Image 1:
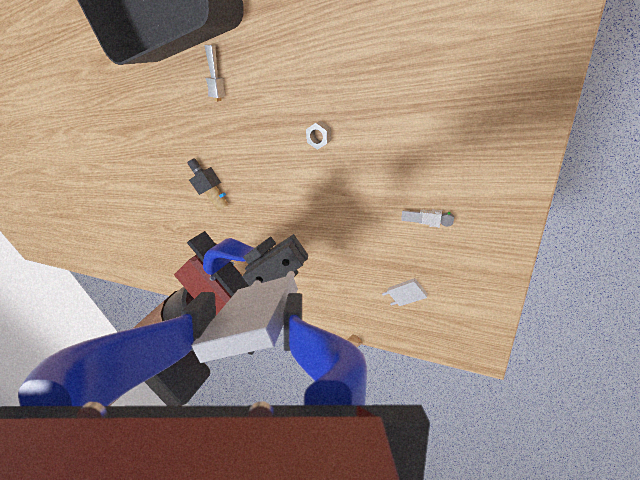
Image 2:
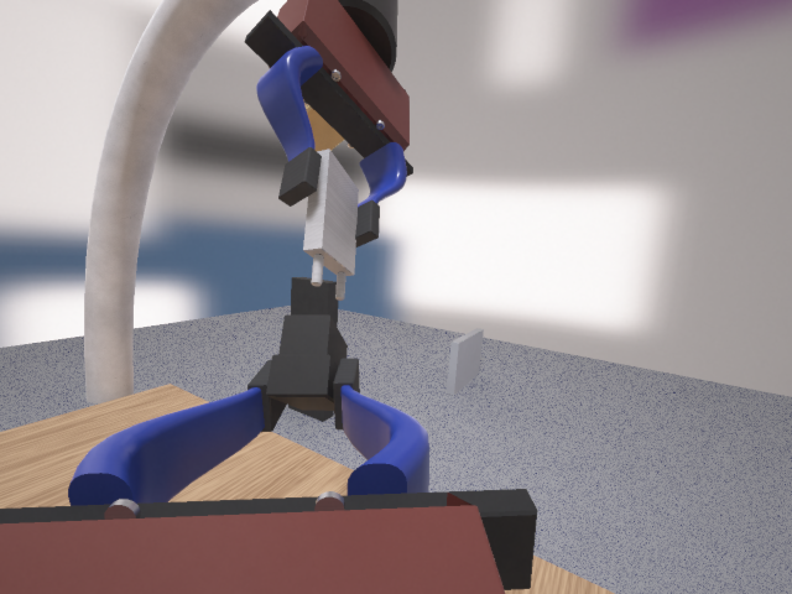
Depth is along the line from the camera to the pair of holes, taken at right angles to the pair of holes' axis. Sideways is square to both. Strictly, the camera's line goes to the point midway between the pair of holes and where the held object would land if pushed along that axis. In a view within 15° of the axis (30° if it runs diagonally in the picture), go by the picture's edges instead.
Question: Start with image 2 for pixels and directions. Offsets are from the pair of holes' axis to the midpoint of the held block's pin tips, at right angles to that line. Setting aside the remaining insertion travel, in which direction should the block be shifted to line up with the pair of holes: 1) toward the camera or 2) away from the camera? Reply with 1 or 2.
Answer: 1

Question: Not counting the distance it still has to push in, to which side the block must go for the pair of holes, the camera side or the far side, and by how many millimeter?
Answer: To the camera side, 5 mm.

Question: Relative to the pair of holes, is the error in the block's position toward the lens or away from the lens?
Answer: Away from the lens

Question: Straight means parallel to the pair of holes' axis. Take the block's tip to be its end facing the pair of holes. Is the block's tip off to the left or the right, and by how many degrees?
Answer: The right, 2°

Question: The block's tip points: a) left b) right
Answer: b

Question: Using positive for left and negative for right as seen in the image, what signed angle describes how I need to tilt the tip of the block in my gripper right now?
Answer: 2°

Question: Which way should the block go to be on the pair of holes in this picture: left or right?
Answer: left

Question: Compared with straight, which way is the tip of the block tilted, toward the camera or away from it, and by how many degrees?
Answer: Away from the camera, 7°

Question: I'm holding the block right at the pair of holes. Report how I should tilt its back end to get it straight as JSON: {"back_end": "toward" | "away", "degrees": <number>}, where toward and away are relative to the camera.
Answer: {"back_end": "away", "degrees": 7}

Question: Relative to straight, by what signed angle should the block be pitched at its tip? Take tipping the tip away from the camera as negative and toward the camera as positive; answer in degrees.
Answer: +7°
